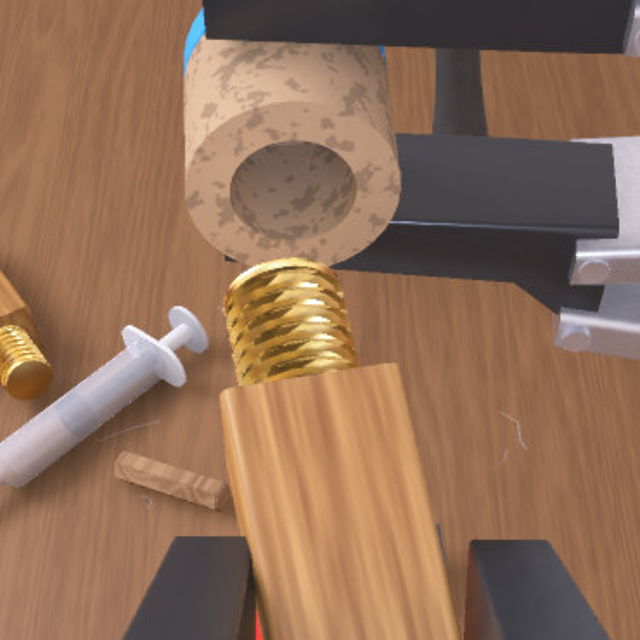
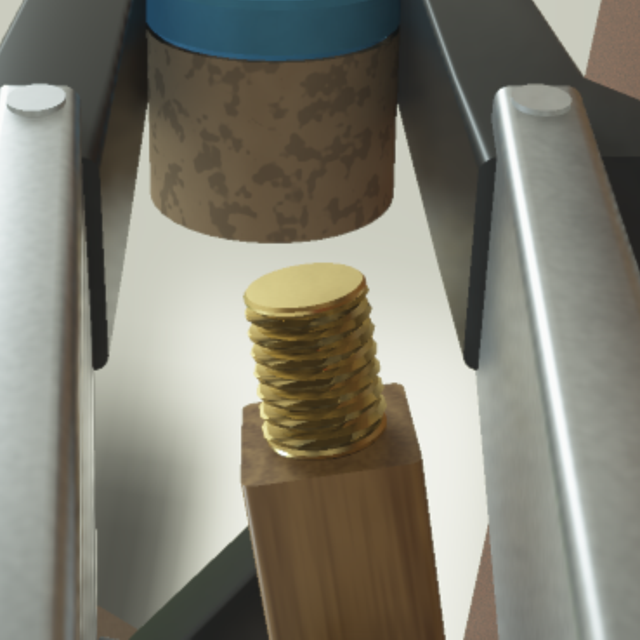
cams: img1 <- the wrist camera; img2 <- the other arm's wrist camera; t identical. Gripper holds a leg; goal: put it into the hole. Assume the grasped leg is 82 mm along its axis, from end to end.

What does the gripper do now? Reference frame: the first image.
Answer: Swing the leg's back end 8 deg left and 9 deg toward the camera, pivoting on its leading end. Move the leg 2 mm right and 4 mm toward the camera. Then push it straight in.
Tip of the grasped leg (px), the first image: x=281, y=292
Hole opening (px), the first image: x=293, y=192
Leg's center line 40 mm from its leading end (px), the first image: x=341, y=569
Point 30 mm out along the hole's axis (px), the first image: x=304, y=365
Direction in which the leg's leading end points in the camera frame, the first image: [-0.19, -0.92, 0.34]
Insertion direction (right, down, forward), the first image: [-0.06, -0.87, 0.49]
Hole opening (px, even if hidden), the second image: x=271, y=188
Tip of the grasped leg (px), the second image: x=303, y=284
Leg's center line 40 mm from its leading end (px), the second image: x=350, y=581
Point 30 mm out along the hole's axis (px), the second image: x=270, y=409
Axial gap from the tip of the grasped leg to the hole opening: 14 mm
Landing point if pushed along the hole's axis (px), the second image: x=305, y=180
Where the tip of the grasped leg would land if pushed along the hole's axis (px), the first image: x=276, y=217
